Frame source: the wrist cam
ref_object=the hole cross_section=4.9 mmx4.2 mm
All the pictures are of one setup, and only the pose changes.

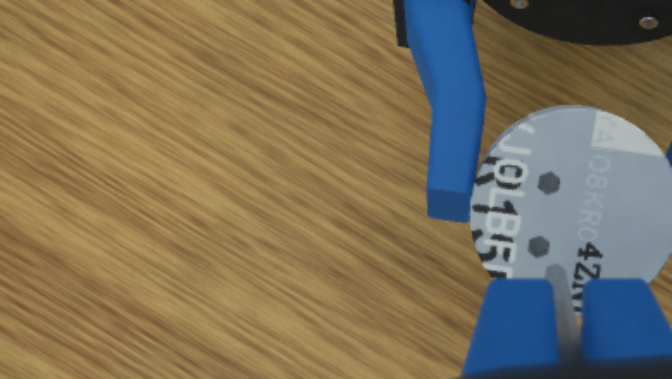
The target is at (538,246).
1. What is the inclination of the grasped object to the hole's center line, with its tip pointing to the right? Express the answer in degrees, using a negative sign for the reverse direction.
1.2

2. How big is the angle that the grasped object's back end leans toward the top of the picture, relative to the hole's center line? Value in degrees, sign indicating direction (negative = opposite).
0.2
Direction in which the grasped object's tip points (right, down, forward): [0.01, -0.25, 0.97]

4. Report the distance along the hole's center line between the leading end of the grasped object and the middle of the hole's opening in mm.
Unclear when looking along the axis: about 0 to 17 mm. A side view would settle it.

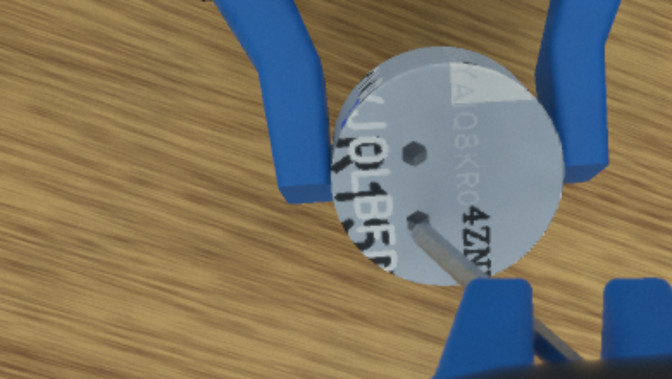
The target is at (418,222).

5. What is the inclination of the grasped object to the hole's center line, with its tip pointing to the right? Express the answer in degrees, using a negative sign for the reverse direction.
-19.8

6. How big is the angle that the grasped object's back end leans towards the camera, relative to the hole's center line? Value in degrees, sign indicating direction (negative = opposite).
-7.5
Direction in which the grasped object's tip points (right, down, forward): [-0.53, -0.43, 0.73]
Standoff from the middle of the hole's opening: 4.6 mm

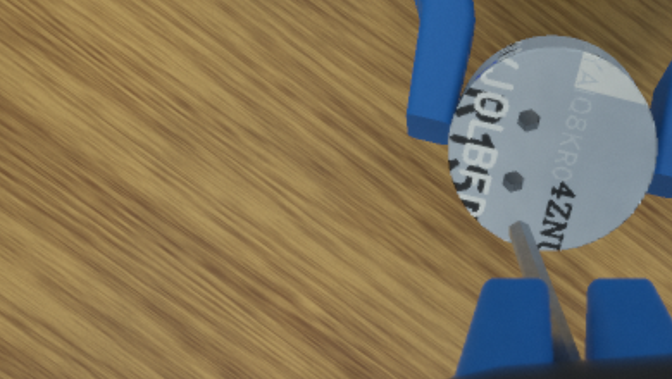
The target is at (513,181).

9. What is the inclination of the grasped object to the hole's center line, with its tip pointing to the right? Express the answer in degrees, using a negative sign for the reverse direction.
-9.1

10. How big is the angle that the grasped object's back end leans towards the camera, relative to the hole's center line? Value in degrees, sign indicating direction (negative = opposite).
-2.1
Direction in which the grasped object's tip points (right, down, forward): [-0.14, -0.45, 0.88]
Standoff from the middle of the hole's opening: 18.0 mm

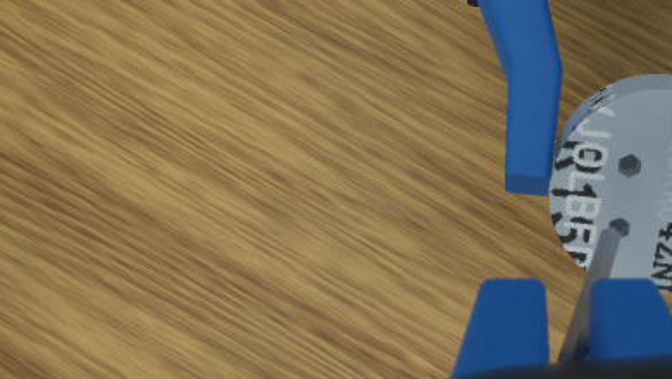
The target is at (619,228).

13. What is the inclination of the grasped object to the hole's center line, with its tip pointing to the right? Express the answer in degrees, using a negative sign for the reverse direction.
9.8
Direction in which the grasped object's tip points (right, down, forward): [0.23, -0.42, 0.88]
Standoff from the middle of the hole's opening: 12.1 mm

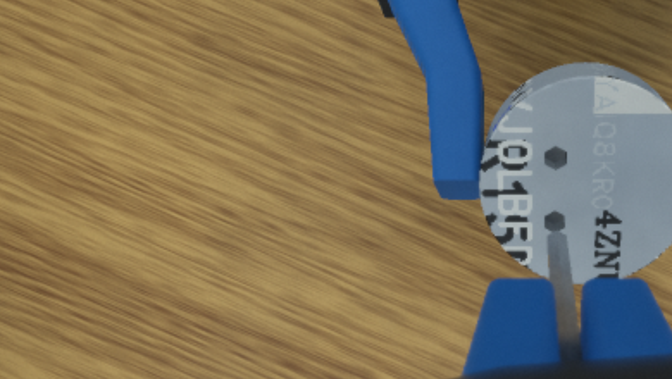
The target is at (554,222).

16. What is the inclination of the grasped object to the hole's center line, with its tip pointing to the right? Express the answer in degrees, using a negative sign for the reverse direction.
0.0

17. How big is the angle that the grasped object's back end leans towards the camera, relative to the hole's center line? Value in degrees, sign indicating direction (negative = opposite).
0.0
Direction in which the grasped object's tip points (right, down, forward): [0.02, -0.41, 0.91]
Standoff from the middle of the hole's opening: 9.7 mm

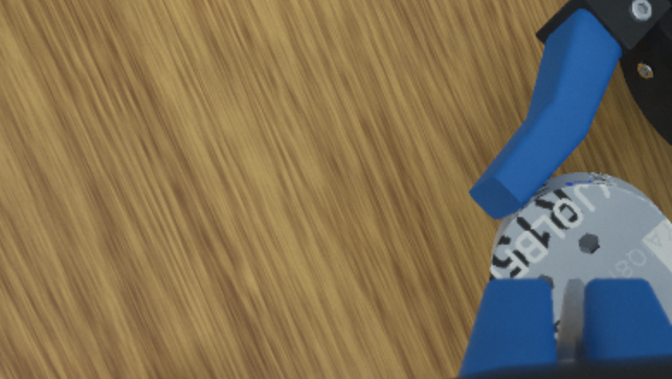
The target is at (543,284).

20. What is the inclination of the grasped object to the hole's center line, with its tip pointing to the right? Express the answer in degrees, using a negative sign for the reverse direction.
4.4

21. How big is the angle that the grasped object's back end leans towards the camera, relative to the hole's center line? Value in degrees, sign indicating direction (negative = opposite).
6.7
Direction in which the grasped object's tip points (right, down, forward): [0.10, -0.18, 0.98]
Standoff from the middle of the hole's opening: 17.2 mm

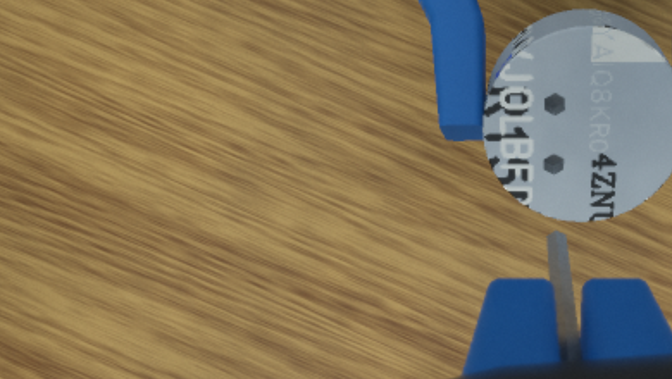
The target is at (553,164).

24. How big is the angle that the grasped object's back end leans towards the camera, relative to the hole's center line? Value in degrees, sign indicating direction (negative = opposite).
6.3
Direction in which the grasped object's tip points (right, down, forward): [0.02, -0.41, 0.91]
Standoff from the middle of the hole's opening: 24.6 mm

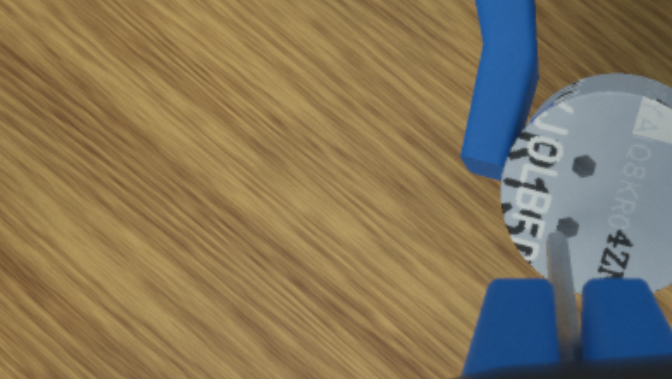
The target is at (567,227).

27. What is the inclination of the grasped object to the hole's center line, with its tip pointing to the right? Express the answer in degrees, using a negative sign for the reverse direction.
-9.2

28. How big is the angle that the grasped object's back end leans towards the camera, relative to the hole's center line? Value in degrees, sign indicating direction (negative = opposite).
5.2
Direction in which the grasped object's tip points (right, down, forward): [0.02, -0.41, 0.91]
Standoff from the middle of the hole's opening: 7.9 mm
